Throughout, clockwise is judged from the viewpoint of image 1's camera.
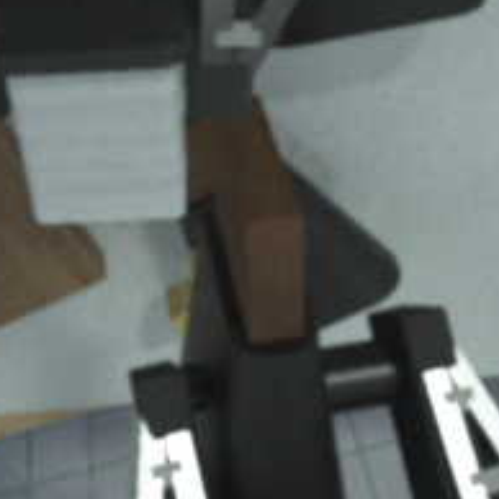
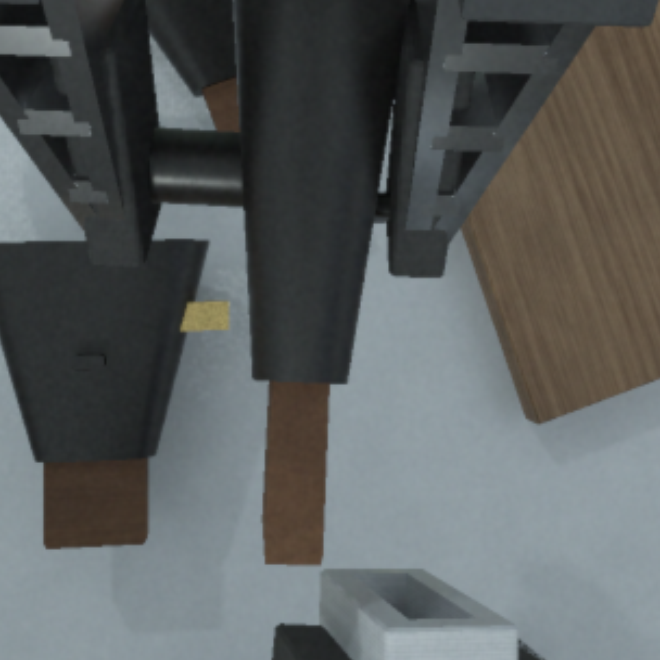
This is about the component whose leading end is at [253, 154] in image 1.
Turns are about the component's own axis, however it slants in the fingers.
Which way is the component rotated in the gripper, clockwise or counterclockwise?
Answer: Clockwise
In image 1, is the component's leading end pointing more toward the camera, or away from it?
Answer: Toward
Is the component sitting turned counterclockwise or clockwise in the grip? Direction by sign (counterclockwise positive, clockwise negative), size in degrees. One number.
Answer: -5
